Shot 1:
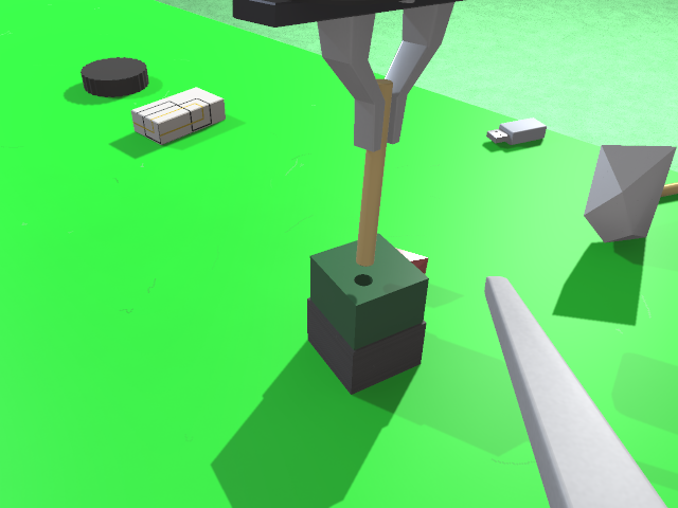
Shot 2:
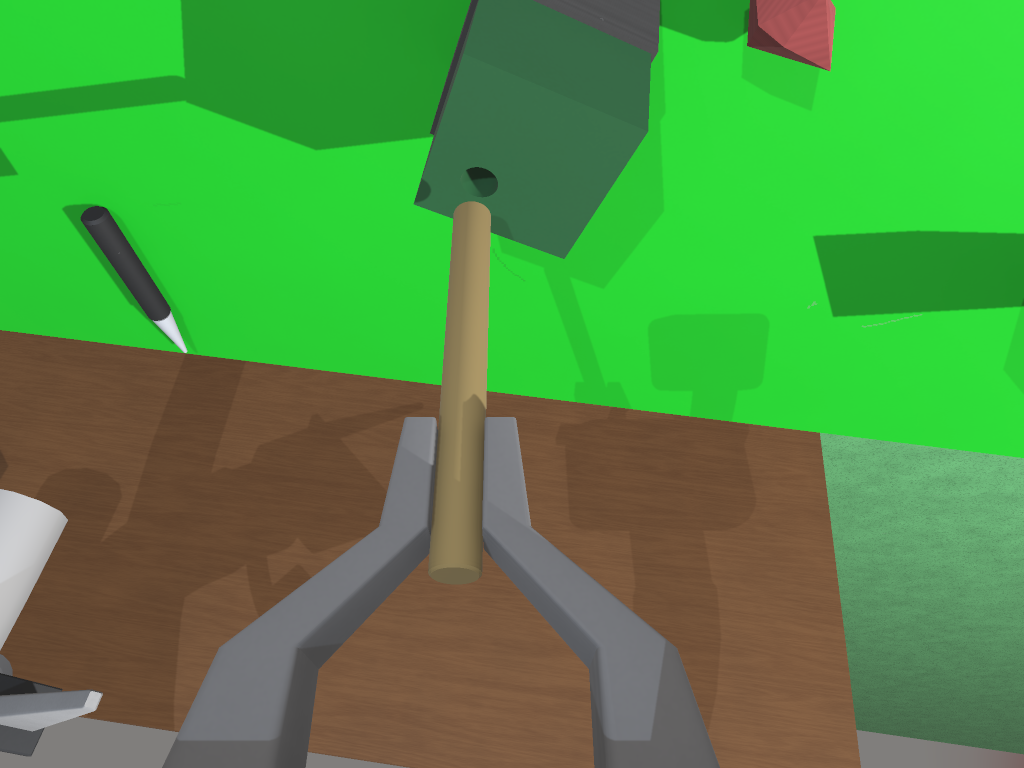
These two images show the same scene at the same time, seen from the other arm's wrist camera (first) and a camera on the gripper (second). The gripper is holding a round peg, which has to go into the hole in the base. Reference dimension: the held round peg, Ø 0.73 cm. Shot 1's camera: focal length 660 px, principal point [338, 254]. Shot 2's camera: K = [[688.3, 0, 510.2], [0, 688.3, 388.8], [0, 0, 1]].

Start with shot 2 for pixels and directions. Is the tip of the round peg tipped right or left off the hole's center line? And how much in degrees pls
7 degrees left
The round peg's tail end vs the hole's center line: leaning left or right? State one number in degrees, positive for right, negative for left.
+7
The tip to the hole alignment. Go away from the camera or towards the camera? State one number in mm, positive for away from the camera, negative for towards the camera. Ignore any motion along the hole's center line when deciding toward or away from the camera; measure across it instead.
-0.2
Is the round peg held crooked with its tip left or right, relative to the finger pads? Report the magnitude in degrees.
0 degrees
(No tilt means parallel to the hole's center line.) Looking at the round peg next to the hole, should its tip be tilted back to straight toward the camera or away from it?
Its tip should be tilted back toward the camera.
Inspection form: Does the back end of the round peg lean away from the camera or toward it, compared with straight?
The back end leans 4° toward the camera.
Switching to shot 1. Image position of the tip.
[364, 262]
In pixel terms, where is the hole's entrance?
[363, 280]
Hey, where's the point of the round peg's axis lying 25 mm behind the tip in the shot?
[370, 205]
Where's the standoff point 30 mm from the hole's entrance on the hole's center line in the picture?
[366, 219]
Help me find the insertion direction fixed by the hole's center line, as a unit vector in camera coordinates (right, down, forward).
[-0.02, 0.80, 0.59]
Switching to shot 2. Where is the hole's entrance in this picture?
[479, 182]
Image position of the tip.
[472, 215]
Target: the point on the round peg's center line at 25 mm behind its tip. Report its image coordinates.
[467, 310]
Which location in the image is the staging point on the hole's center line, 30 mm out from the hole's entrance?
[453, 295]
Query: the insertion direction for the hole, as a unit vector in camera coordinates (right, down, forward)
[0.13, -0.84, 0.53]
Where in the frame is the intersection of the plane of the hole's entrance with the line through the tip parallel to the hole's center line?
[479, 183]
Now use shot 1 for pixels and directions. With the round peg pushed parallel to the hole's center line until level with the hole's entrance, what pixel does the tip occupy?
[363, 280]
